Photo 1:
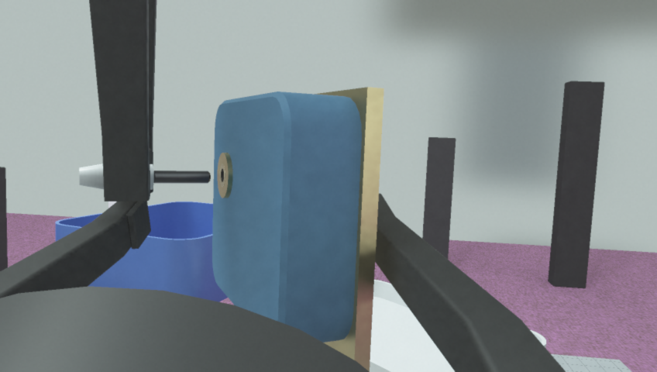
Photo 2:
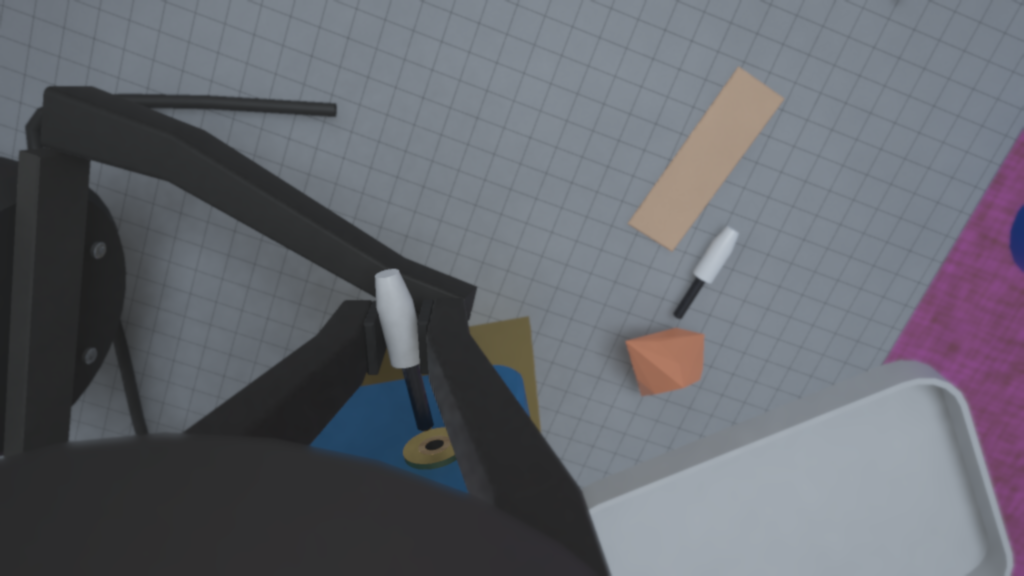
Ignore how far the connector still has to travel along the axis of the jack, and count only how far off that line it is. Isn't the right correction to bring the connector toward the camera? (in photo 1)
No
